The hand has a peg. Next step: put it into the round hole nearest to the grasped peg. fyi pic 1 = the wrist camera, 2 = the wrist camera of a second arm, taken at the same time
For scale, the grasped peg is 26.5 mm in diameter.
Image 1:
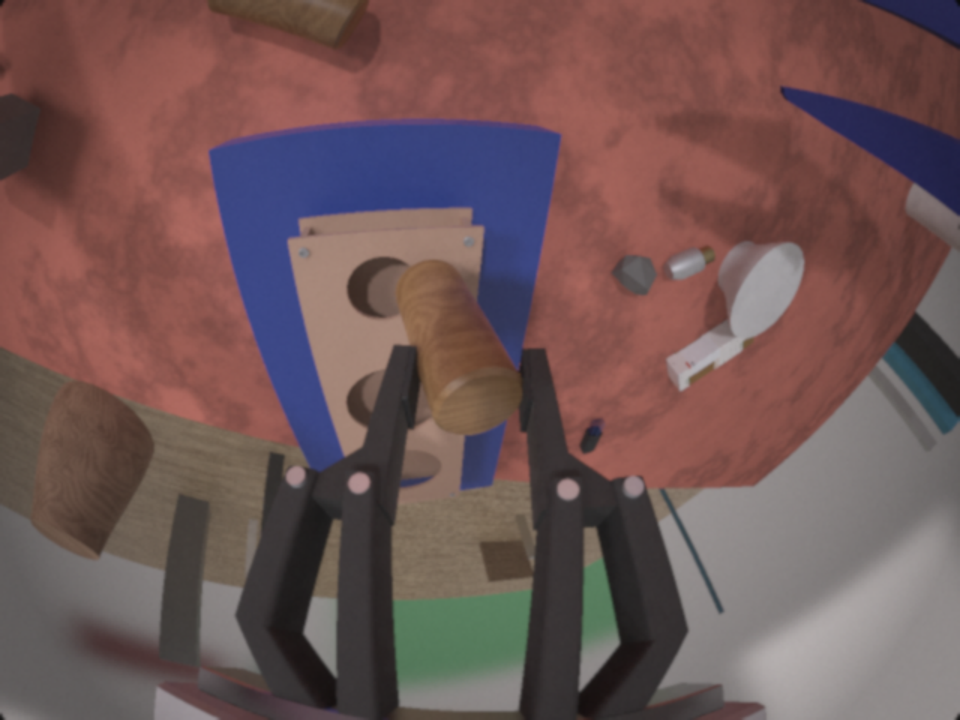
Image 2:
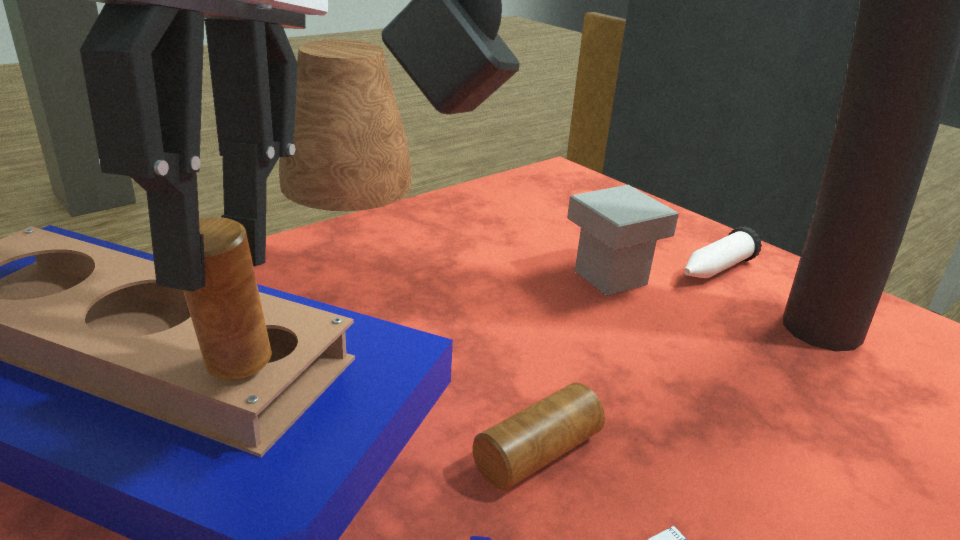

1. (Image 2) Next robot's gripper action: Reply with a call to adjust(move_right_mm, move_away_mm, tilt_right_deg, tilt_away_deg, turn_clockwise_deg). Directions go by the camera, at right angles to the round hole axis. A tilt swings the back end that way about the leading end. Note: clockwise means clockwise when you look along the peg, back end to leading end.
adjust(10.6, 14.1, 4, 5, 0)
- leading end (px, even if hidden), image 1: (428, 288)
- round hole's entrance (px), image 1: (383, 290)
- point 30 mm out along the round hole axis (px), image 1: (385, 336)
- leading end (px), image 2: (239, 359)
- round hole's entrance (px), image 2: (263, 343)
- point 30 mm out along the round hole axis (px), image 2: (256, 285)
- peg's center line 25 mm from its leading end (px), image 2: (227, 313)
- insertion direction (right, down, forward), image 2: [-0.06, 0.87, 0.49]
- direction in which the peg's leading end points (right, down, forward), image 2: [-0.01, 0.82, 0.58]
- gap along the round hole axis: 3.5 mm
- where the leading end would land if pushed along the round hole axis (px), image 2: (240, 366)
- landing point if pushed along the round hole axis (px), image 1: (427, 283)
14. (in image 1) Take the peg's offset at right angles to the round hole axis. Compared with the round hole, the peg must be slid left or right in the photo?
Left
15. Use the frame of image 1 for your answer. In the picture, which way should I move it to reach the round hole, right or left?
left
